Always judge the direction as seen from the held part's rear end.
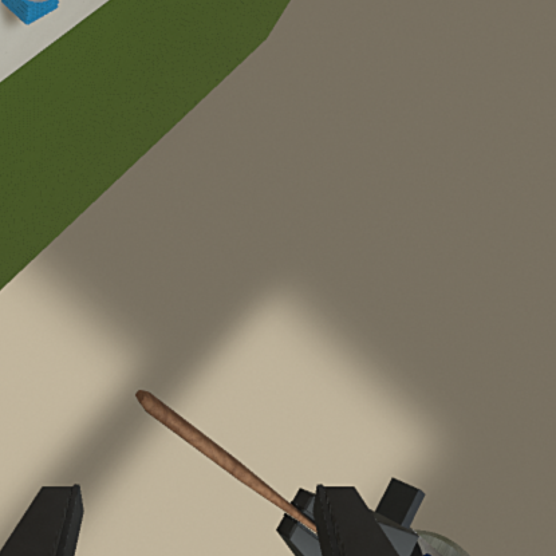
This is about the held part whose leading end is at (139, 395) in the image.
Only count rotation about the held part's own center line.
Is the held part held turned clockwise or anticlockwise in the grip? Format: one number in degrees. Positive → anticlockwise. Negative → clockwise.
15
